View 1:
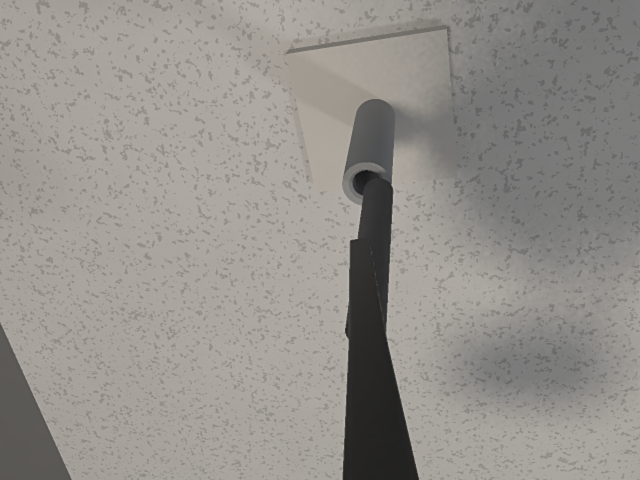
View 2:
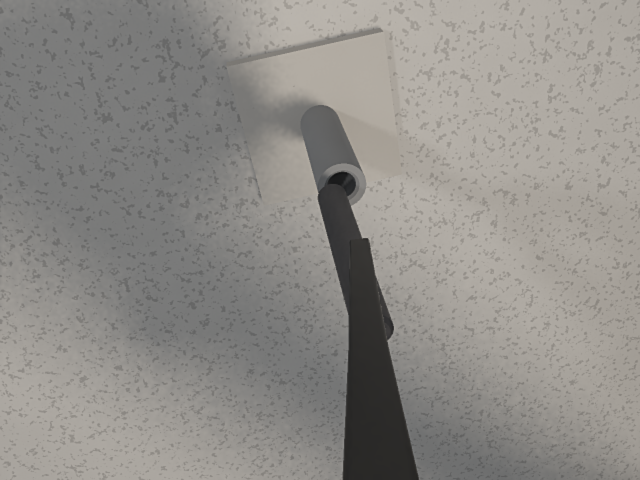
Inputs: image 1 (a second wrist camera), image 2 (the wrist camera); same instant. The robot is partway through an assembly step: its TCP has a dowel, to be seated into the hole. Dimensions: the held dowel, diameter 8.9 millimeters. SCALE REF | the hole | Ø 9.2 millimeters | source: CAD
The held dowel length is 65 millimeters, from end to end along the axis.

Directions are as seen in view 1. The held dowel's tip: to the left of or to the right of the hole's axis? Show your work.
Tip at (378, 189), hole at (366, 184)
Gap along the axis ≈ 4.3 mm
Pushed straight in, it lands at (379, 183)
Its miss has a component of 12.4 px right
Scale that way ≈ 3.24 px/mm
Offset = 12.4 / 3.24 = 3.8 mm
=> Right
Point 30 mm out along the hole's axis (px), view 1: (359, 236)
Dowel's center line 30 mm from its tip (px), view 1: (373, 243)
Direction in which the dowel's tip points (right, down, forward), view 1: [0.12, -0.54, 0.83]
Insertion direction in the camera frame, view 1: [0.12, -0.54, 0.83]
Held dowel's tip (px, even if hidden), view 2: (331, 195)
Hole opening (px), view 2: (342, 186)
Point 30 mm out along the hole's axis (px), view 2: (359, 235)
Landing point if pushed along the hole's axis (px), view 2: (329, 189)
